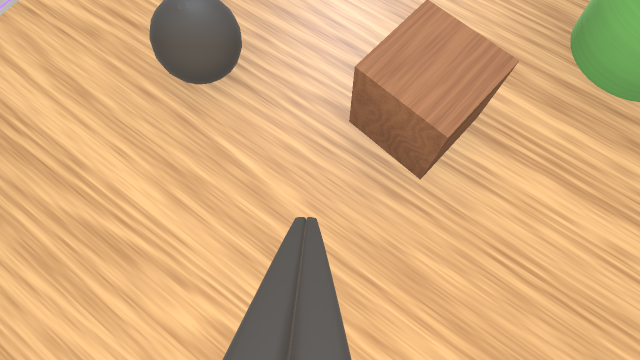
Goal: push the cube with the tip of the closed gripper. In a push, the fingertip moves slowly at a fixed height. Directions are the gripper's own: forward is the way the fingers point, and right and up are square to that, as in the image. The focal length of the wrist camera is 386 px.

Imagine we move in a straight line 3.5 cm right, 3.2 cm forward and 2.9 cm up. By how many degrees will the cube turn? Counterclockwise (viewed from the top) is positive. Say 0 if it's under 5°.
0

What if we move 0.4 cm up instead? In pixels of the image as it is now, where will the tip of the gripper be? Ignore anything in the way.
[305, 212]

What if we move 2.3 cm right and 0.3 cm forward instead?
[364, 218]
